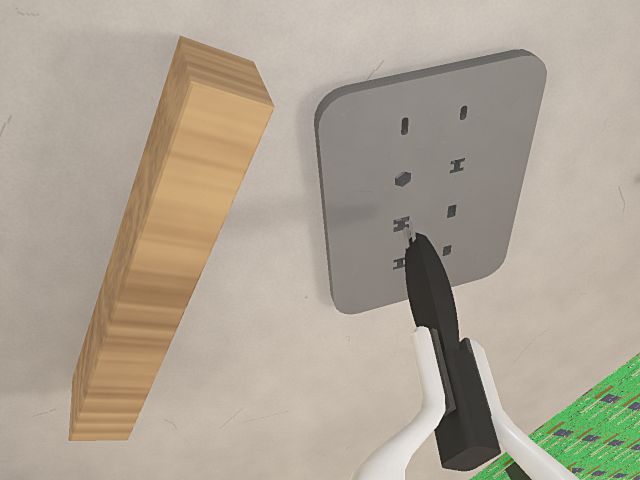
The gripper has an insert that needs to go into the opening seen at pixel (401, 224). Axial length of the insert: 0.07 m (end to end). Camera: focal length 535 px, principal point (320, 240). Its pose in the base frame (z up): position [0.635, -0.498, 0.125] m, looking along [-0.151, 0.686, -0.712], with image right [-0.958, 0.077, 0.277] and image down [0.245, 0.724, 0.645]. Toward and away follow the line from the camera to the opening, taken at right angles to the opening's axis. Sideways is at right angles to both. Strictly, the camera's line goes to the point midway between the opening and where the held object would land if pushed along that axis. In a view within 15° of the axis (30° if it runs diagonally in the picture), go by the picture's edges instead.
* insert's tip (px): (413, 227)
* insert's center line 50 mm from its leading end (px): (449, 374)
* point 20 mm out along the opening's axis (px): (427, 266)
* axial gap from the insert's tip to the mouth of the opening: 0.94 cm
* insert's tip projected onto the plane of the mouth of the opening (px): (401, 208)
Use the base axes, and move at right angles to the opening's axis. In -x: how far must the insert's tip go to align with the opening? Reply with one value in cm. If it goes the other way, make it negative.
0.03
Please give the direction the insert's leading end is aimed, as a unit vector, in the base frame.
[-0.23, -0.05, -0.97]
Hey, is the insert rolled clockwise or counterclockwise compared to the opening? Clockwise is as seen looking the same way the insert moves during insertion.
clockwise
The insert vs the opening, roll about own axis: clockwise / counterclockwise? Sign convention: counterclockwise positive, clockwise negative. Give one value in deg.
-31
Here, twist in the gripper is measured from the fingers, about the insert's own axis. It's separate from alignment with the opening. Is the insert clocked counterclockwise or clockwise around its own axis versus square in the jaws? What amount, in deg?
0 deg
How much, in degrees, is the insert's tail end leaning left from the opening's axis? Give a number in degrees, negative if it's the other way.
13
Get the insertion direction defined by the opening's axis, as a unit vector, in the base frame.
[0.00, 0.00, -1.00]
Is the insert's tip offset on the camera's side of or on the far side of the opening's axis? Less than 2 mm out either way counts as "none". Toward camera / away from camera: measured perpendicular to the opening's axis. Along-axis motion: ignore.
camera's side
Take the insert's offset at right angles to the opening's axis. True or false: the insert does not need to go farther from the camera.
False
